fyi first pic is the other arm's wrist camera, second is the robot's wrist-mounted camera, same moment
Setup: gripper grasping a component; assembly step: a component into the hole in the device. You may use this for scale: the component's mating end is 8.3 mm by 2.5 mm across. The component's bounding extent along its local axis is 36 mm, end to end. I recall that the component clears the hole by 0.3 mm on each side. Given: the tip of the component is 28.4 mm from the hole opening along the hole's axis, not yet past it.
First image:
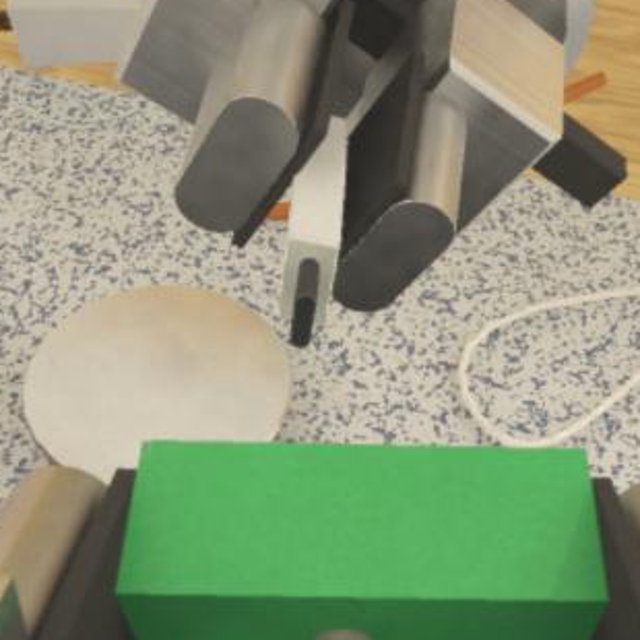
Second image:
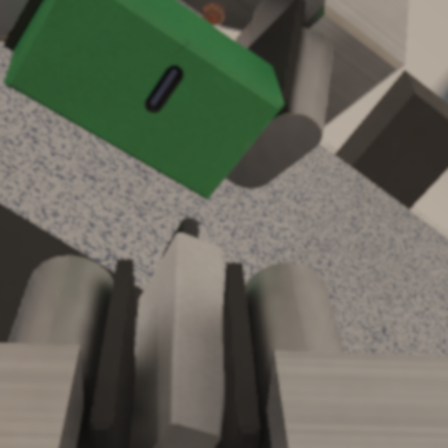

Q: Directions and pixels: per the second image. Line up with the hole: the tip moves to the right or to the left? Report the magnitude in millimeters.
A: Left, 1 mm
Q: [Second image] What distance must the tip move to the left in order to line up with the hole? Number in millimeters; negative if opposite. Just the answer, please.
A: 1
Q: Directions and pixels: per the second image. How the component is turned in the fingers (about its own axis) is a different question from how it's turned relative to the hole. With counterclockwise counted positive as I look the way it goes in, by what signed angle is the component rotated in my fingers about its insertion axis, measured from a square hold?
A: -23.0°
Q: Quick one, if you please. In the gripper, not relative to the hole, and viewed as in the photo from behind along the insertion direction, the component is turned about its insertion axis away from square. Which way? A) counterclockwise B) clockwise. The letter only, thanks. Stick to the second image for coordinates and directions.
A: B
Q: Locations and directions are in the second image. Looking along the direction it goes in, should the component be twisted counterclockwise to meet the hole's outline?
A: No.
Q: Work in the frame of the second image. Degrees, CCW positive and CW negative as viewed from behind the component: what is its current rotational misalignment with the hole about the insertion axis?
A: 9.6°
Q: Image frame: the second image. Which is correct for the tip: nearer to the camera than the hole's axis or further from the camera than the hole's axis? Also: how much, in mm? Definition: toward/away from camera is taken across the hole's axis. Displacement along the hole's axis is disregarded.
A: Further, 9 mm
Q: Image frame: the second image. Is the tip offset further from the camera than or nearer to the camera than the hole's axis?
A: Further
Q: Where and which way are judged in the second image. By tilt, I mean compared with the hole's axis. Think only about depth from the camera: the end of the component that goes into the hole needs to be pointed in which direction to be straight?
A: Away from the camera
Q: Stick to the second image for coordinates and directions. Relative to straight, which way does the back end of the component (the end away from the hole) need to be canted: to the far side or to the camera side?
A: Camera side
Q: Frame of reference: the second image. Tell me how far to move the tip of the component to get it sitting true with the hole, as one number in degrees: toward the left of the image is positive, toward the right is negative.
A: 3.5°
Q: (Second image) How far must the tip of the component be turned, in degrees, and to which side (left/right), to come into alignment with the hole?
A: 3.5 degrees, left
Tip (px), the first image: (302, 323)
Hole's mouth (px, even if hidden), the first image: (347, 491)
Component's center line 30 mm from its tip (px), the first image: (317, 176)
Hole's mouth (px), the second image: (163, 89)
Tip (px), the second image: (180, 239)
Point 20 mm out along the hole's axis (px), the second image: (167, 152)
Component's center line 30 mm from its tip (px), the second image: (175, 414)
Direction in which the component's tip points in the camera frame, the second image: [0.00, -0.70, 0.71]
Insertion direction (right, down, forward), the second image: [-0.06, -0.66, 0.75]
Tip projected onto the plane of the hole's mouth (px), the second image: (173, 139)
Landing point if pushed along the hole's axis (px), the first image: (289, 526)
